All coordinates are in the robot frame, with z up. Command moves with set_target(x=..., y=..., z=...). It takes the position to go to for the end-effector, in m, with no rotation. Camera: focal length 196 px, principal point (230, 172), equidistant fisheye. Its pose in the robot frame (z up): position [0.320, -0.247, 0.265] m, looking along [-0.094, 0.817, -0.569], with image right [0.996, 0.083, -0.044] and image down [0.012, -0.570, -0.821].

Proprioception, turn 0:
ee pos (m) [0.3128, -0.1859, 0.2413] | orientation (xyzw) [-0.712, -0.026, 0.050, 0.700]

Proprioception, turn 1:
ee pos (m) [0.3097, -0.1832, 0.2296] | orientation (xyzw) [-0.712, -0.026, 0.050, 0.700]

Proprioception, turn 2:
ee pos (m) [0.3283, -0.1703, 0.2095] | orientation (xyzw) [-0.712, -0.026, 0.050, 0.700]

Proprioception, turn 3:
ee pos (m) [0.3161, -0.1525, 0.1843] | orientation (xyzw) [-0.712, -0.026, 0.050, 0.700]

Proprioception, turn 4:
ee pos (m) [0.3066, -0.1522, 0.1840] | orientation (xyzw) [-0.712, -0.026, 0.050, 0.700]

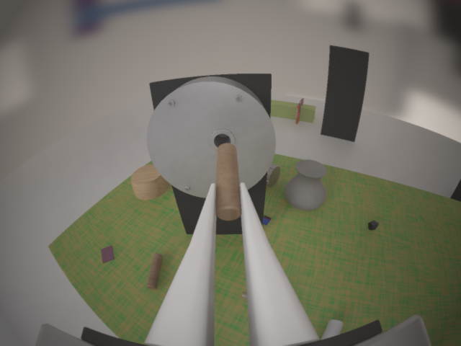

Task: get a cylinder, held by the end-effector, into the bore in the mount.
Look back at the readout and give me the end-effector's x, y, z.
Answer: [0.3066, -0.1522, 0.1840]
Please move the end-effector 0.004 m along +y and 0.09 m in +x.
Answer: set_target(x=0.3966, y=-0.1482, z=0.1840)
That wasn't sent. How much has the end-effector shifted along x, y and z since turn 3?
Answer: [-0.0095, 0.0003, -0.0003]
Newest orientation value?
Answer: [-0.712, -0.026, 0.050, 0.700]
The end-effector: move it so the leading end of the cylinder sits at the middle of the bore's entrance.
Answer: set_target(x=0.2993, y=-0.1241, z=0.1780)
